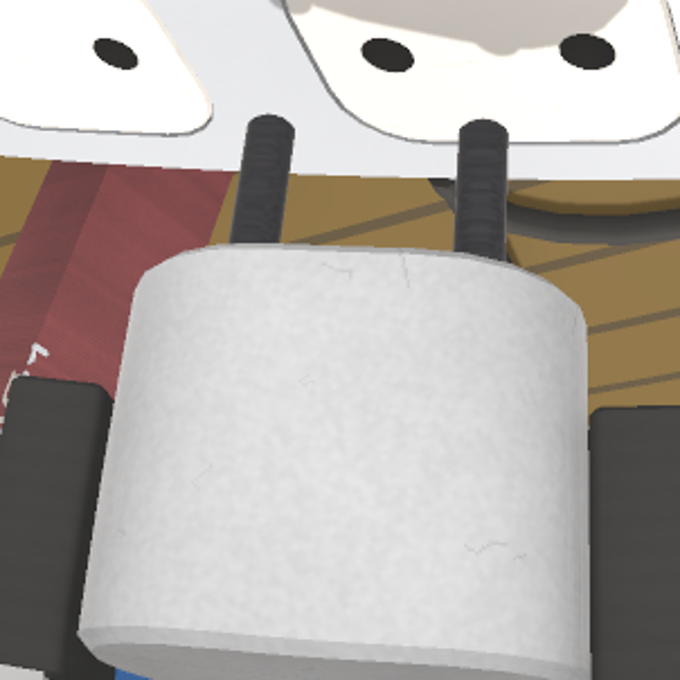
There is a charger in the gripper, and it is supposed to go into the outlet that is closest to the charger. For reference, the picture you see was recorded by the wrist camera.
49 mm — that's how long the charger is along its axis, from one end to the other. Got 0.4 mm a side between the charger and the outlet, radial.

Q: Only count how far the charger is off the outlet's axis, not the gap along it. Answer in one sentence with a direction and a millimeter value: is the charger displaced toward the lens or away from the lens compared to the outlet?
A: It is displaced 4.2 mm away from the lens.
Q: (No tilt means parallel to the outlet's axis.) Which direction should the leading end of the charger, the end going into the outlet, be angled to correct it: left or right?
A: right
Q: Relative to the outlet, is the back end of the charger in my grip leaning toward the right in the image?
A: Yes
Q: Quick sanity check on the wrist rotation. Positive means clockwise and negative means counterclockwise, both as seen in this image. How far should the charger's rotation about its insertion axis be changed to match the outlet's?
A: -13.2°
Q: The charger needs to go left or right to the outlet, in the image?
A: Right
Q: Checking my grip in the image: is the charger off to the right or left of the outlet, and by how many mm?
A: Left, 7.6 mm
